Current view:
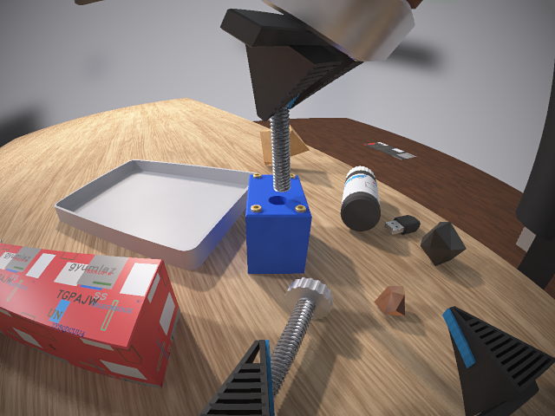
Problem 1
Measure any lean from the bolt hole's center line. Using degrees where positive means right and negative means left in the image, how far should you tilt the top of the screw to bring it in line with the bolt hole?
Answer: 4°
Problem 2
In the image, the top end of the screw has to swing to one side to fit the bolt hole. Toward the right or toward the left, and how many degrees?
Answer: Toward the right, 4°
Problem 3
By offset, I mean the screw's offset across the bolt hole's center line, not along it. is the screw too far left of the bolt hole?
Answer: no
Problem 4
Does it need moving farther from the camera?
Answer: No.
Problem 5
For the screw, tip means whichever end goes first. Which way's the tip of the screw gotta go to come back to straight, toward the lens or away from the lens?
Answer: Toward
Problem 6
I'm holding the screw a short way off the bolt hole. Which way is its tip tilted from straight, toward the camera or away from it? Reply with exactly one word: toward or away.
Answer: away
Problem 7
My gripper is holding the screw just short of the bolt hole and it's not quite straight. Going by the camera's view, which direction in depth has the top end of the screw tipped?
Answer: Toward the camera
